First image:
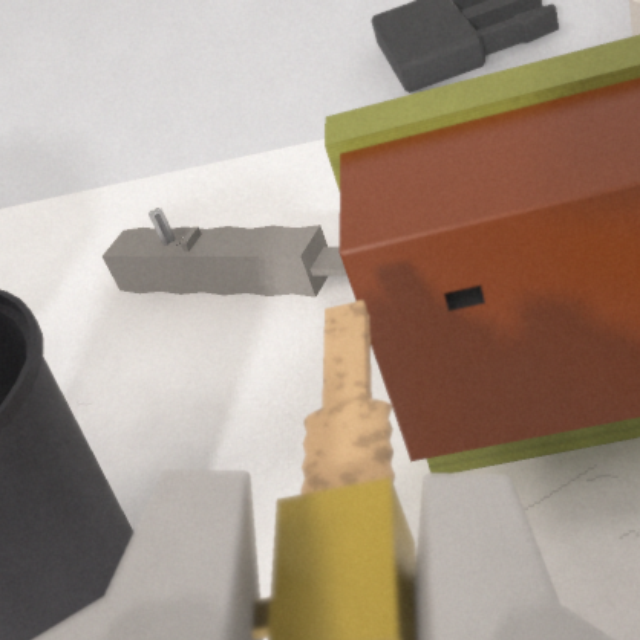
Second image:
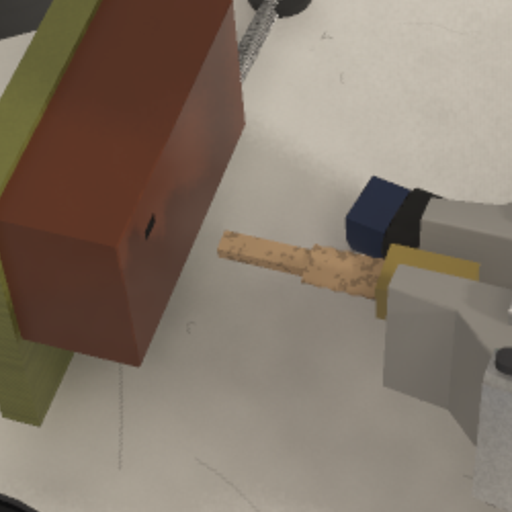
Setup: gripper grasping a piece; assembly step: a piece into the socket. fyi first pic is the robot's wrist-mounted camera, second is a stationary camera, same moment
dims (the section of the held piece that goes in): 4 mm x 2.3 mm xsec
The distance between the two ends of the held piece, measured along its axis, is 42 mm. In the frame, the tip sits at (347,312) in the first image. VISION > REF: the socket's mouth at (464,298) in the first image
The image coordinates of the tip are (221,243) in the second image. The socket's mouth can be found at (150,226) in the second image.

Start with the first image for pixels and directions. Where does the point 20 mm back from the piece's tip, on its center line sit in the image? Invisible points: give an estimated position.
(347,456)
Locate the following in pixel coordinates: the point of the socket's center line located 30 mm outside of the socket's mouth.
(489,481)
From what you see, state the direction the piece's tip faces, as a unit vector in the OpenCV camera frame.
[-0.01, -0.70, 0.71]
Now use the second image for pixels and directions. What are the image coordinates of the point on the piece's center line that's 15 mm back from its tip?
(309,263)
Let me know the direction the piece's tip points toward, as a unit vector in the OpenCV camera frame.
[-0.95, -0.21, 0.23]
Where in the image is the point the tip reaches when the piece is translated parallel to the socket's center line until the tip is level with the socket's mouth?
(119,220)
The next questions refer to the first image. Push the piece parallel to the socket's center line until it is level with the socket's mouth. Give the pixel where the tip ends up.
(347,215)
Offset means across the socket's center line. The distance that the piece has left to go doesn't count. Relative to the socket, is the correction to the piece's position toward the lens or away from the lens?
Away from the lens
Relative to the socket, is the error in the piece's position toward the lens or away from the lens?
Toward the lens
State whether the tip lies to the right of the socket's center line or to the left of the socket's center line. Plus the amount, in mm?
13 mm left
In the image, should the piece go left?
No
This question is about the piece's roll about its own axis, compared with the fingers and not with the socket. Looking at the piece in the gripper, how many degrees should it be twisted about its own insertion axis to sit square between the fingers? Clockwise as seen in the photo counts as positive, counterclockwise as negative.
16°
